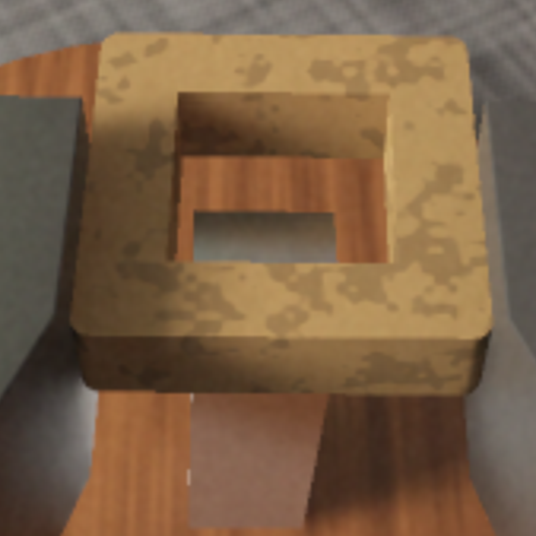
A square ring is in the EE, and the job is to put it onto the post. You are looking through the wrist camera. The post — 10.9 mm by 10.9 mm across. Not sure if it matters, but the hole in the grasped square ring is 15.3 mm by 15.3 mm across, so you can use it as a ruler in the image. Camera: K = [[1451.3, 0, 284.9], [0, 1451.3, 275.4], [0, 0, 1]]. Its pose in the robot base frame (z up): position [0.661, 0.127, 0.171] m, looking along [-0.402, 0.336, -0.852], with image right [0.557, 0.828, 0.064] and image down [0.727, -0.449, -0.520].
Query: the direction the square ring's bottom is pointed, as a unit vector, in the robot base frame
[0.10, 0.00, -0.99]
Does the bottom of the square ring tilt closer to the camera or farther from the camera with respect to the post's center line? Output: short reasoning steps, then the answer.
Bottom at (282, 237)
10 mm back along its center line: (283, 146)
If it were straight, that would be at (291, 156)
The difference has a component of 9.3 px farther from the camera
At about 11.96 px/mm, that's 9.3 / 11.96 = 0.8 mm
Its back end leans asin(0.8 / 10) = 5° that way, so its bottom points closer to the camera
Answer: closer
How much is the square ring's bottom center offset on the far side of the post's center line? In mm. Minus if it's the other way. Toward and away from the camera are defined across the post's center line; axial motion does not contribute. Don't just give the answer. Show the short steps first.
Bottom at (282, 237), post at (265, 271)
Gap along the axis ≈ 4.2 mm
Pushed straight on, it lands at (279, 267)
Its miss has a component of 5.6 px farther from the camera
Scale that way ≈ 11.25 px/mm
Offset = 5.6 / 11.25 = 0.5 mm
Answer: 0.5
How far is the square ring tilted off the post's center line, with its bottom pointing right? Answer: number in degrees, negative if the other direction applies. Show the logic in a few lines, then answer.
Bottom at (282, 237)
10 mm back along its center line: (283, 146)
If it were straight, that would be at (291, 156)
The difference has a component of 9.7 px left
At about 14.82 px/mm, that's 9.7 / 14.82 = 0.7 mm
Its back end leans asin(0.7 / 10) = 4° that way, so its bottom points right
Answer: 4
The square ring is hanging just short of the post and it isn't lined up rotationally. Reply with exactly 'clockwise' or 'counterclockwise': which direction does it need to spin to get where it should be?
counterclockwise
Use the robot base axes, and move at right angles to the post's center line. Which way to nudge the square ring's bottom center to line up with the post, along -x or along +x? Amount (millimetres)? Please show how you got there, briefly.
Move right ≈ -1.0 mm, along [0.63, 0.78, 0.00]
Move farther from the camera ≈ -0.5 mm, along [-0.78, 0.63, 0.00]
x: -1.0 × 0.63 + -0.5 × -0.78 = -0.2 mm
Answer: 0.2 mm -x
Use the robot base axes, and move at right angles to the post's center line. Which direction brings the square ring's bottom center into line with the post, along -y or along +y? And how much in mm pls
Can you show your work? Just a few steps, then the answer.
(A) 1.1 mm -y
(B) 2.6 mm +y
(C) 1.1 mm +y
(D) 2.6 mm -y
Move right ≈ -1.0 mm, along [0.63, 0.78, 0.00]
Move farther from the camera ≈ -0.5 mm, along [-0.78, 0.63, 0.00]
y: -1.0 × 0.78 + -0.5 × 0.63 = -1.1 mm
Answer: A
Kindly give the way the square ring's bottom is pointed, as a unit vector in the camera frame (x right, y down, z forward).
[-0.01, 0.59, 0.81]
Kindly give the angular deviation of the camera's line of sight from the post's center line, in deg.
32
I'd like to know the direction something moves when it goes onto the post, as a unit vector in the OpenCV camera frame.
[-0.06, 0.52, 0.85]
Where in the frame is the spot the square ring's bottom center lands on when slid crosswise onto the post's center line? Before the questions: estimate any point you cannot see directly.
(268, 241)
